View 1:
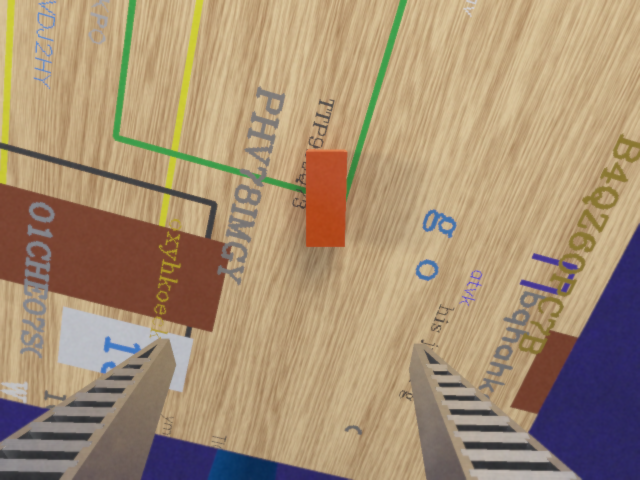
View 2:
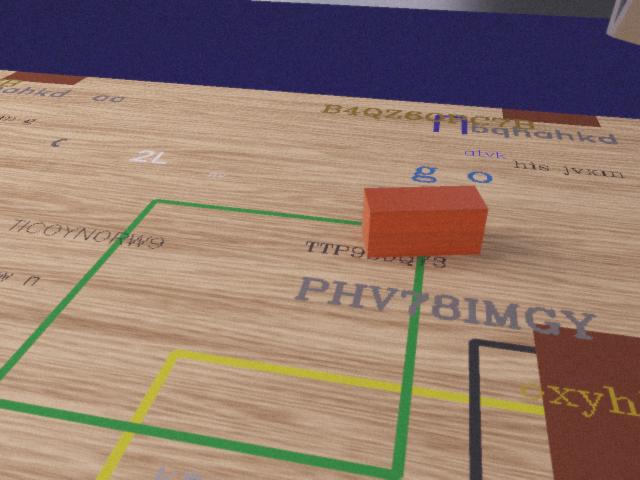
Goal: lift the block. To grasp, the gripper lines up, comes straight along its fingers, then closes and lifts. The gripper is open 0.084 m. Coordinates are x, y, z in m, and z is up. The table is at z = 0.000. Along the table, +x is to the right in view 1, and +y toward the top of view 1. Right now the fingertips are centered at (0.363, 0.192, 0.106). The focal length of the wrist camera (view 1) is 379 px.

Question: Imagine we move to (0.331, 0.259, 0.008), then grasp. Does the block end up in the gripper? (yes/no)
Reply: no

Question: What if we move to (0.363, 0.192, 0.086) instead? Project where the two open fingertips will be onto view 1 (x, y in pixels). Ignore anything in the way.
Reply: (192, 324) and (400, 328)

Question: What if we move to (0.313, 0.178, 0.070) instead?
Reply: (98, 335) and (282, 339)
